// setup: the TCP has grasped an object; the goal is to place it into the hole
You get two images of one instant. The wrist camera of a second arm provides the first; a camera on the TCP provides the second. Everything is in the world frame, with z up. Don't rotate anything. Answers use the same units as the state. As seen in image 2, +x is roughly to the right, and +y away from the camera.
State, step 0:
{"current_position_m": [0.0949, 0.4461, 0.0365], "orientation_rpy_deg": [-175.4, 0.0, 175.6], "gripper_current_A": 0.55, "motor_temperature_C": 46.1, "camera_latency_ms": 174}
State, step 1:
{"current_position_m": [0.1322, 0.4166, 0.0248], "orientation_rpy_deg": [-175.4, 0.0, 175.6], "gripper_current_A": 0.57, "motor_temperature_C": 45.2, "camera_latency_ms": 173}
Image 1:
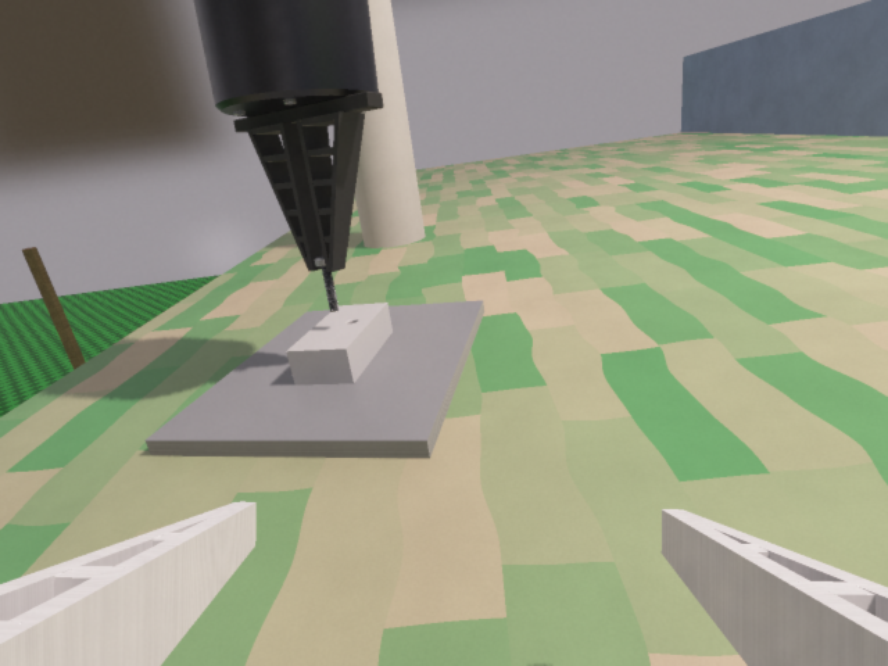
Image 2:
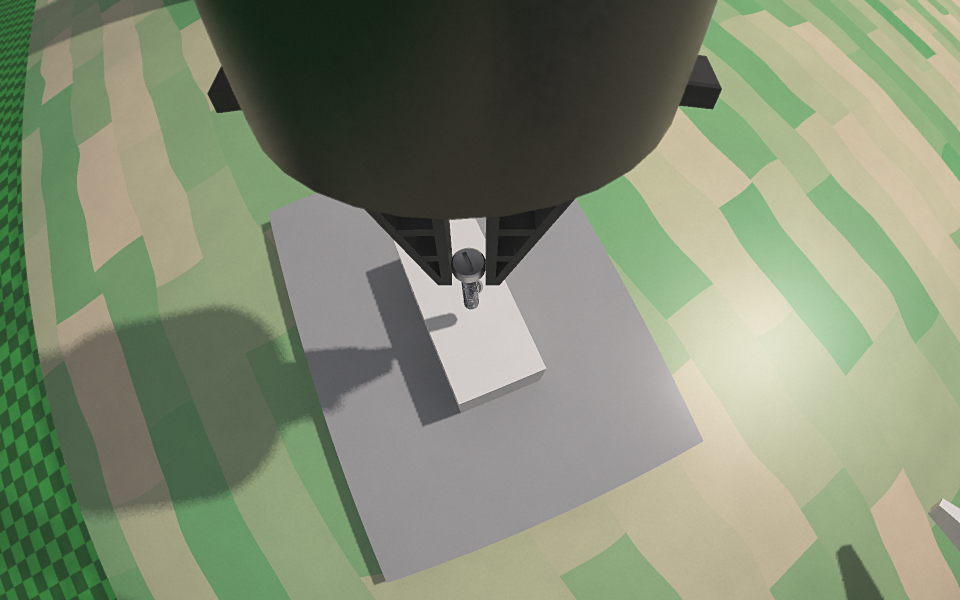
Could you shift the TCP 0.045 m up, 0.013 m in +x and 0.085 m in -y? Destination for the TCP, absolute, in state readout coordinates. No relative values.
[0.1452, 0.3316, 0.0698]
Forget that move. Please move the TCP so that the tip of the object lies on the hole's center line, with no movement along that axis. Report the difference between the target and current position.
[0.0011, 0.0096, 0.0000]
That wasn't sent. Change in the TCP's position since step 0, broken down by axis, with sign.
[0.0373, -0.0295, -0.0117]
